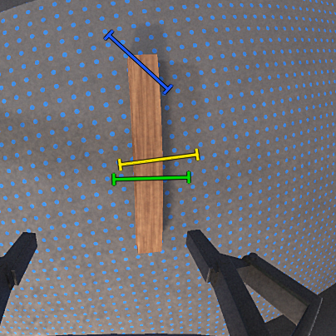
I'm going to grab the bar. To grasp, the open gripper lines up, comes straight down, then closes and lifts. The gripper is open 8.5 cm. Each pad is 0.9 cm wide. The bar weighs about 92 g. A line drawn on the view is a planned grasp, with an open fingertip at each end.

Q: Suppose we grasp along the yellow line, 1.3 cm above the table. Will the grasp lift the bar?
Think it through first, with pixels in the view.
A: Open fingertips: [120, 164] and [197, 154]
Way in: clear.
The fingers overlap it by 1.2 cm from their tips.
Width at the pads: 2.7 cm
Once gripped, the pads press on it head-on.
Weight: about 92 g
Center of mass: [147, 159], 0.1 cm horizontally from the middle of where it's gripped
The pads can hold that.
Answer: Yes.
